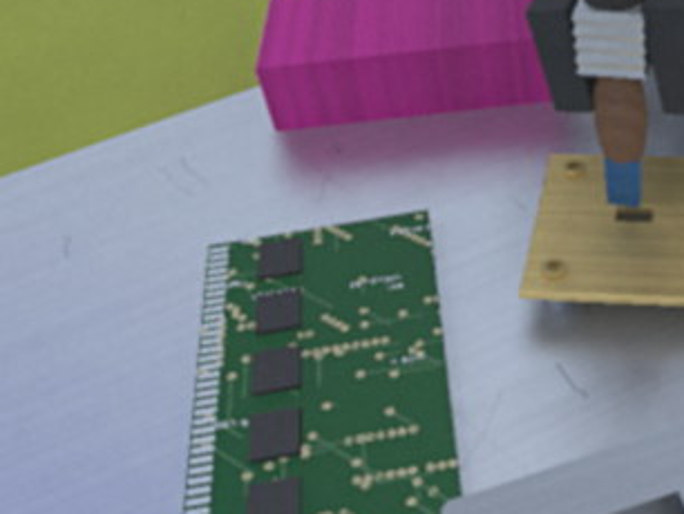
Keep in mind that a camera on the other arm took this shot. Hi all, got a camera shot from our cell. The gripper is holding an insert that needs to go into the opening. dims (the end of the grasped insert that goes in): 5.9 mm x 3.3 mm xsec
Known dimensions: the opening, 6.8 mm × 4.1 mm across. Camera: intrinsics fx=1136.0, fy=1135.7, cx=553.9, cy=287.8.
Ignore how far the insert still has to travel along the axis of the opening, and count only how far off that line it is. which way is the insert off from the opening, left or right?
left

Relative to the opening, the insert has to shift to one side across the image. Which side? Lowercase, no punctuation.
right
